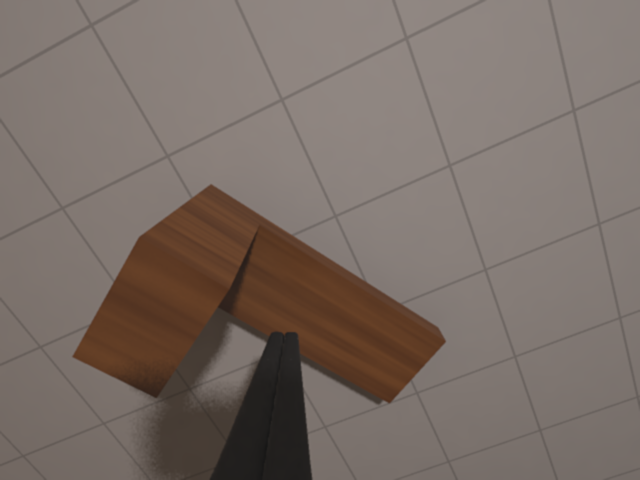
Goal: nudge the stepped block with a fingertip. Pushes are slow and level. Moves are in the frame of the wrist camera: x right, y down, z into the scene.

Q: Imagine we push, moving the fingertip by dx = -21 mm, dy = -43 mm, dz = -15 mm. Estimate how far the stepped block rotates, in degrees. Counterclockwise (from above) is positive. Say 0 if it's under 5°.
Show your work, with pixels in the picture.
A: The push goes from (284, 348) to (216, 231).
In the picture, it goes mostly up.
The center of mass is at (253, 291). Projected to the push's height, it's at (243, 323).
The push's line passes right of the center of mass.
Pushing up, right of the center of mass, turns it counterclockwise.
Answer: 14

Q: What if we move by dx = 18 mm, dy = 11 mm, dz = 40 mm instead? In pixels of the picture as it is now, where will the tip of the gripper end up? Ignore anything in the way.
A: (329, 347)

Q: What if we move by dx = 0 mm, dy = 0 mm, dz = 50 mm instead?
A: (293, 320)

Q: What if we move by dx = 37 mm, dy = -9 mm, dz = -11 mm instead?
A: (390, 330)

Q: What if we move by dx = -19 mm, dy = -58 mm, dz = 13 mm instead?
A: (240, 198)
